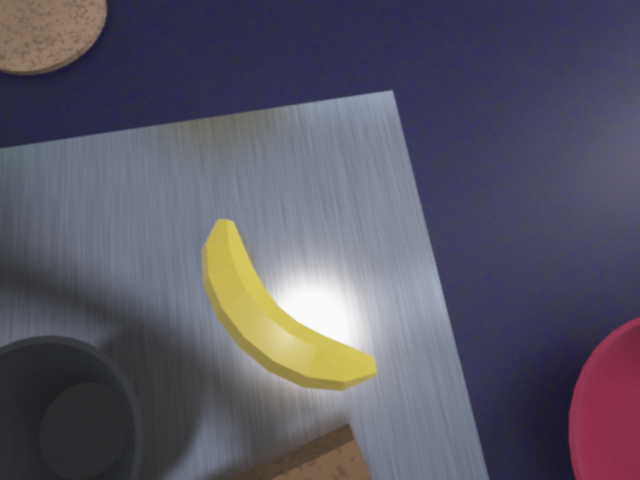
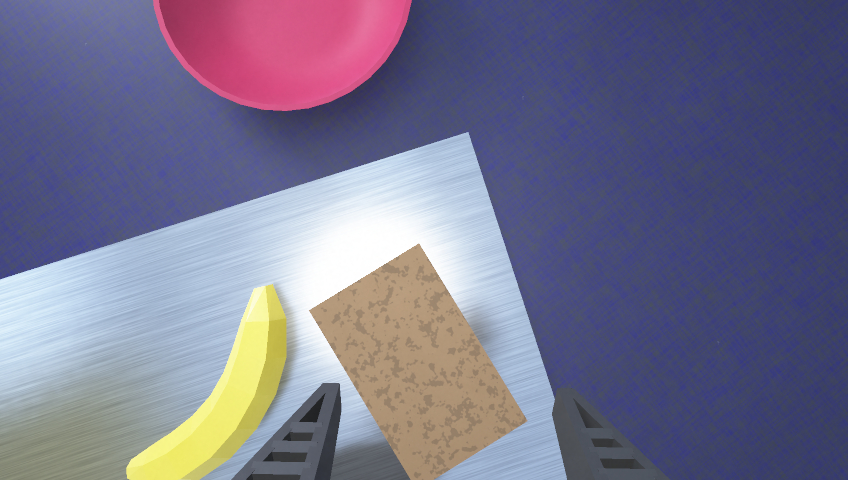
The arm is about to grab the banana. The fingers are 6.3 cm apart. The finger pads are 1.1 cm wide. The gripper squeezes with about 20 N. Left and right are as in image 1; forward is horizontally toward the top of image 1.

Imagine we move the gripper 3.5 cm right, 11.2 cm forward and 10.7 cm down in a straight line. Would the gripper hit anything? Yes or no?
No
